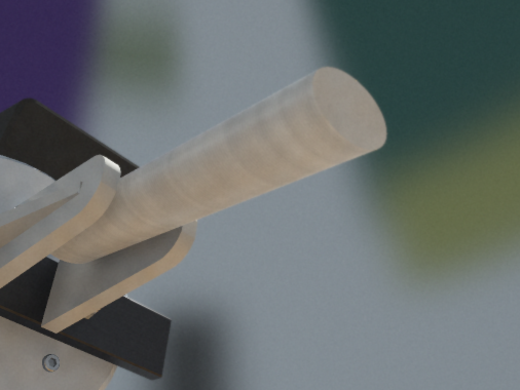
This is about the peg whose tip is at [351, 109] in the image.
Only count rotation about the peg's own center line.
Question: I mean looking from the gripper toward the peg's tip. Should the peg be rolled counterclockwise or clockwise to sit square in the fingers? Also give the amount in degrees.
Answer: 8° counterclockwise

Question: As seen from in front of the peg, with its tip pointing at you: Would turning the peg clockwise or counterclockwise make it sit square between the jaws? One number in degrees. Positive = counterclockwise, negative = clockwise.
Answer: -8

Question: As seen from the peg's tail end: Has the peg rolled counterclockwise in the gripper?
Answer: no

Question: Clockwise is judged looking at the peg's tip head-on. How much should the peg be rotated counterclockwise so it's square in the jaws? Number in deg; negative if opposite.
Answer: -8
